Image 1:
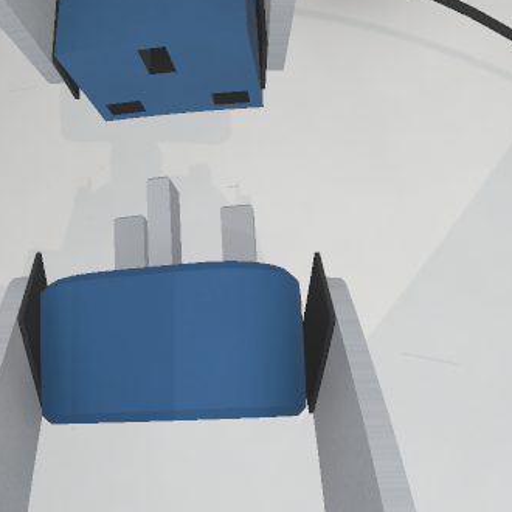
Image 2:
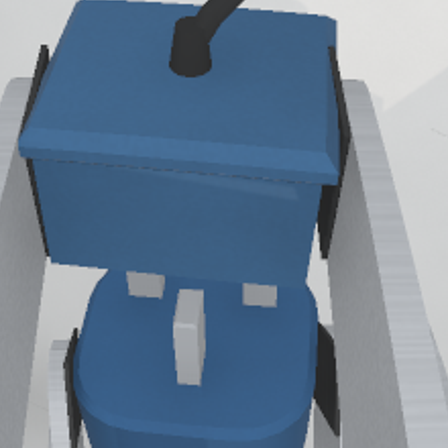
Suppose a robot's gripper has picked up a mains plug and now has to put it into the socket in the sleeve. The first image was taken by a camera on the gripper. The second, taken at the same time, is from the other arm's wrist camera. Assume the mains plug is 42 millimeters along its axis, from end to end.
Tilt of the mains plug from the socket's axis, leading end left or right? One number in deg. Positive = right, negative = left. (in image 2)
-2
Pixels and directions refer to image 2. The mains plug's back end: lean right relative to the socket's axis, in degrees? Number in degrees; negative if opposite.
+2
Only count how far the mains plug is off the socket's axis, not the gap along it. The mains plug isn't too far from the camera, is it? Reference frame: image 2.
Yes, it is.
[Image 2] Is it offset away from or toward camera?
Away
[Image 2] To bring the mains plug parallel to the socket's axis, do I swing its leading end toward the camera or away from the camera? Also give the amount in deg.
0 deg
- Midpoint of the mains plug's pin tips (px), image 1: (172, 197)
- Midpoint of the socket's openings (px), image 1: (166, 80)
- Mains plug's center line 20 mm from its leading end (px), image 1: (176, 300)
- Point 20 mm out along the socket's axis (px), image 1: (166, 174)
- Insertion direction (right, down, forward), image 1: [0.01, -1.00, 0.04]
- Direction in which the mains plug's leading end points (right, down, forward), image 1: [-0.03, -1.00, 0.05]
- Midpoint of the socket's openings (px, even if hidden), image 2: (190, 199)
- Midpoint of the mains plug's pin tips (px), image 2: (193, 271)
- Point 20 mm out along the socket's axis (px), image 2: (189, 286)
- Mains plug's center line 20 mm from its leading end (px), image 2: (197, 340)
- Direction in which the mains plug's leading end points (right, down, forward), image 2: [-0.04, -0.69, -0.72]
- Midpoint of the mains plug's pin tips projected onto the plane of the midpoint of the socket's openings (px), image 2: (194, 174)
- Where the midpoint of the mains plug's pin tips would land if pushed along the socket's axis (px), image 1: (173, 93)
